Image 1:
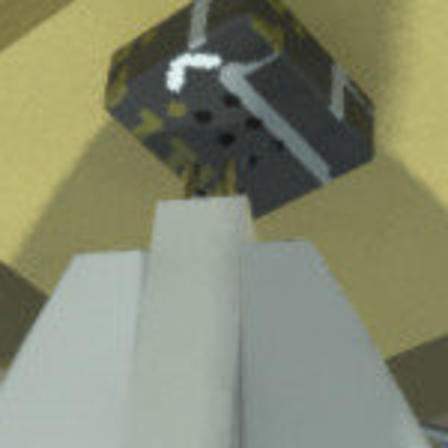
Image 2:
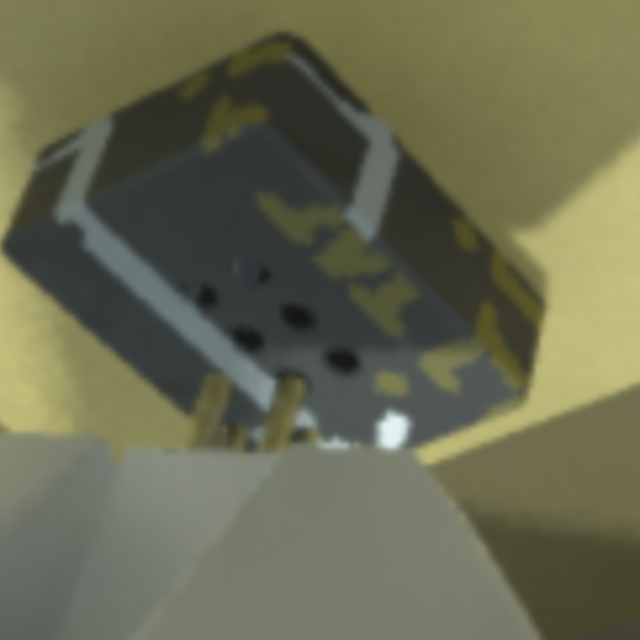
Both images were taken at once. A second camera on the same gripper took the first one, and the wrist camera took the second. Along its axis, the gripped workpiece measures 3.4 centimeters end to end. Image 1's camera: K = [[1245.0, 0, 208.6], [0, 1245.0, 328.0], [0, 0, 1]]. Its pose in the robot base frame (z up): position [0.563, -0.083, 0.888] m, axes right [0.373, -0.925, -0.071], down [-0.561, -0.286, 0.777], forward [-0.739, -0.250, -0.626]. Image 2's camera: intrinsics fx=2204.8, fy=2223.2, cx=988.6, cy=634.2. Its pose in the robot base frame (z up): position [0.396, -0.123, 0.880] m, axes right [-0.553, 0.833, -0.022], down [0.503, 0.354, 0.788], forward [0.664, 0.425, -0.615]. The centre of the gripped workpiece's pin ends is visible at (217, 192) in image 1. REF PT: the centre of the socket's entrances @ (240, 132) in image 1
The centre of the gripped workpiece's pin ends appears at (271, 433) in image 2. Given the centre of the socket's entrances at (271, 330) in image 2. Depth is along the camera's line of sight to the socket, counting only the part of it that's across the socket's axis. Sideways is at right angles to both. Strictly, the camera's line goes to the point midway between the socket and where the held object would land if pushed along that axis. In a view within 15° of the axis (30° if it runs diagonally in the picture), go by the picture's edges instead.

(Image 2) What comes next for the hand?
Turn the gripped workpiece 30° counterclockwise, as seen from its tail end. Shift the gripped workpiece 1.5 mm left and 1.1 mm to the far side. Then slide it straight in.
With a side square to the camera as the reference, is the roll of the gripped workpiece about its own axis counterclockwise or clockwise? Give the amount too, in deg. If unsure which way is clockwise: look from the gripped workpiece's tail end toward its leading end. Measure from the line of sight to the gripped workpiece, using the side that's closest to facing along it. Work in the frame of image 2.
Counterclockwise, 23°
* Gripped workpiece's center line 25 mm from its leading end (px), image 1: (197, 410)
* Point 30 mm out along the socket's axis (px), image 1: (220, 380)
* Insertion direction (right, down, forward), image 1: [0.07, -0.78, 0.63]
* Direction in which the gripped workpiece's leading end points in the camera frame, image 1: [0.07, -0.78, 0.63]
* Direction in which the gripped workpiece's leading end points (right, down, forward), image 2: [0.02, -0.79, 0.62]
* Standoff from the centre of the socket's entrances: 7.6 mm
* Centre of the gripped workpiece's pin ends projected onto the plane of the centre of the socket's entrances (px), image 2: (304, 326)
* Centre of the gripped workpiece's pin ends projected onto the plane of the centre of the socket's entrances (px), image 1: (222, 137)
